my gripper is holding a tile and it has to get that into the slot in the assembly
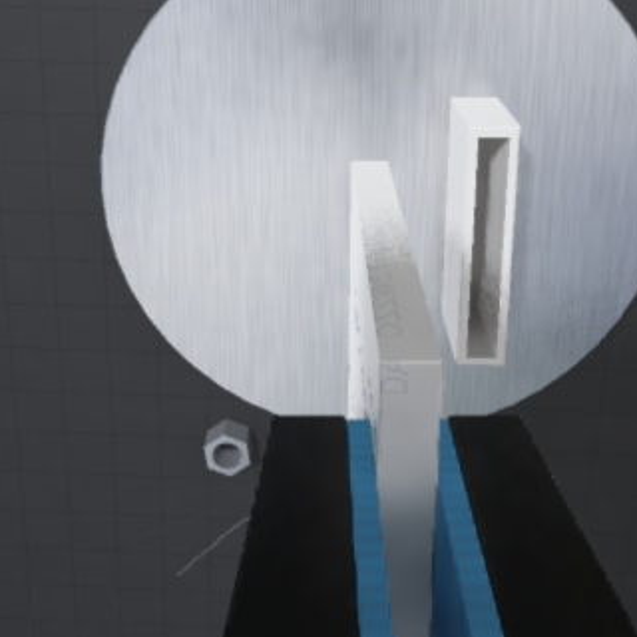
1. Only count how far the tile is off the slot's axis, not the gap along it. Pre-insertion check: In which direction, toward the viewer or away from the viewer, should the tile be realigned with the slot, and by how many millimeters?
Away from the viewer, 12.8 mm
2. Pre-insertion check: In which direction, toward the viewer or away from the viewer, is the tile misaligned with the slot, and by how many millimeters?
Toward the viewer, 12.8 mm
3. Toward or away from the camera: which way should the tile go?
Away from the camera
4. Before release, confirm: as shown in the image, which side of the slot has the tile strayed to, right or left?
Left
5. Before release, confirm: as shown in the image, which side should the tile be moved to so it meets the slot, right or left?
Right
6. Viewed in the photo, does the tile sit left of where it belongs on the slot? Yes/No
Yes
